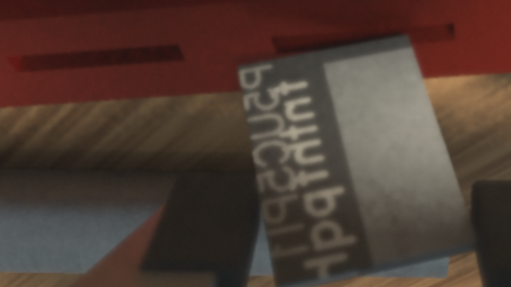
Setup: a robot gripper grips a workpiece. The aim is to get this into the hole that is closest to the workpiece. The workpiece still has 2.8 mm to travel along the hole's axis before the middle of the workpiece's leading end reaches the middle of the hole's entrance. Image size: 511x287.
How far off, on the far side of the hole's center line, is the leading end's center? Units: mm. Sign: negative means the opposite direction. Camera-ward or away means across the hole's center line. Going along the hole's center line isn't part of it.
0
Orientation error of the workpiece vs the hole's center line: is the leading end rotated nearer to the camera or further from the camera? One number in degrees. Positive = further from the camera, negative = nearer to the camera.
1
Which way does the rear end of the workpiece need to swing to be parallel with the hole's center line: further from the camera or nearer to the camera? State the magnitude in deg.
1° further
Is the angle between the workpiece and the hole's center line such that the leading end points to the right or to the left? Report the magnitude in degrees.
13° left
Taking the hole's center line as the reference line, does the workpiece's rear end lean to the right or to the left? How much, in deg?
13° right
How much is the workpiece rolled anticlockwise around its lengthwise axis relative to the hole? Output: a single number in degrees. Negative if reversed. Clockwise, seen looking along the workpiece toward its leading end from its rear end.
-7
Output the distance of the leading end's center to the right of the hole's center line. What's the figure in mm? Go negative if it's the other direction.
-5
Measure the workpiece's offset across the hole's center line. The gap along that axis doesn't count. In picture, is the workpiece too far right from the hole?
No
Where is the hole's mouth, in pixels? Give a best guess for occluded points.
(363, 39)
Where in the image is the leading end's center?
(323, 53)
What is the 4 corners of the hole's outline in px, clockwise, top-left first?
(270, 37), (453, 23), (455, 40), (275, 53)
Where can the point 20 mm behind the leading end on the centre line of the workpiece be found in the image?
(355, 179)
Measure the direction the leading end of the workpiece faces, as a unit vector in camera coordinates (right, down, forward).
[-0.22, -0.73, 0.65]
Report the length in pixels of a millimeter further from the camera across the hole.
4.3
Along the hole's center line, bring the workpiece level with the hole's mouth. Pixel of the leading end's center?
(324, 37)
